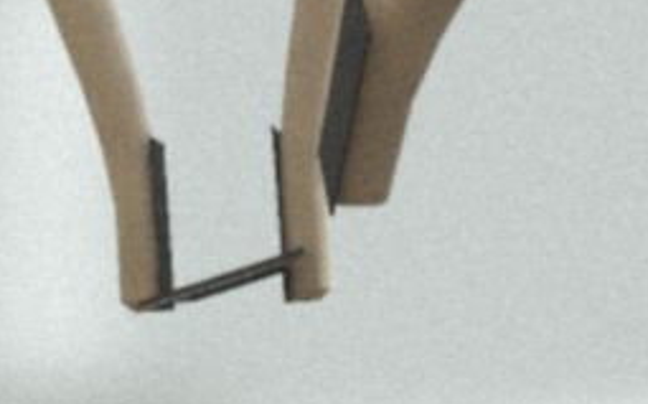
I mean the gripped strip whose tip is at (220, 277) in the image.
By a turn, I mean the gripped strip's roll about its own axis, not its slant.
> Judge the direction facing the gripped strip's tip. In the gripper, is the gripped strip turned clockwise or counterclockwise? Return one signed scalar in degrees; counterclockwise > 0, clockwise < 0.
14

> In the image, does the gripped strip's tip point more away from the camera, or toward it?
Toward

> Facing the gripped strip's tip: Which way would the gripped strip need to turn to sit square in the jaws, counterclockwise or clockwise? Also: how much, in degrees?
Clockwise, 14°

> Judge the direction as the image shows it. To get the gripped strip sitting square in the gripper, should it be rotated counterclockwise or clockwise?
Clockwise
